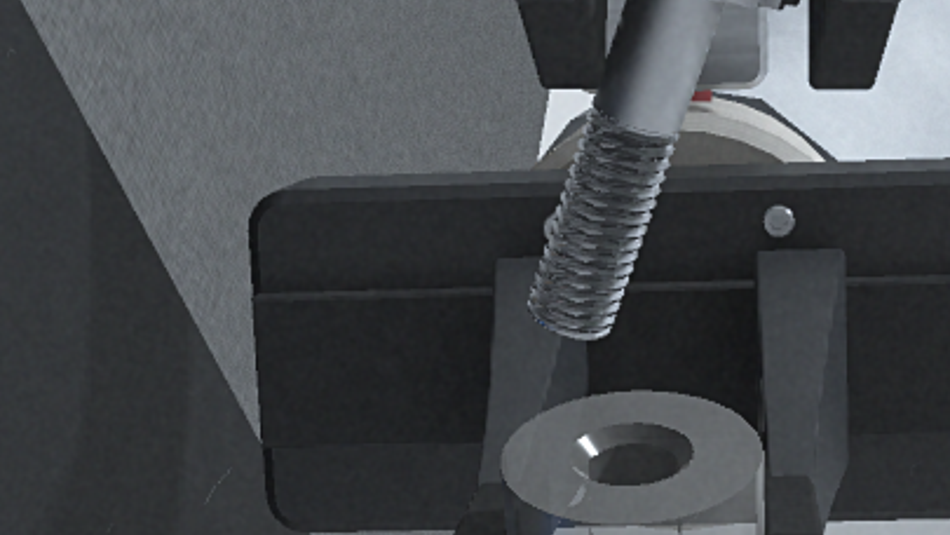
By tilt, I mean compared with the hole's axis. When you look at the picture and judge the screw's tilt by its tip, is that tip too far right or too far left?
The tip is too far left.

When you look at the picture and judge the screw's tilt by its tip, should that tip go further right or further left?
The tip should go further right.

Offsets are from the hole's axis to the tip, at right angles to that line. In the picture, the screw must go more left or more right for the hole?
More right

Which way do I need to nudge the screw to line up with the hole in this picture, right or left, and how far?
Right, 4.9 mm
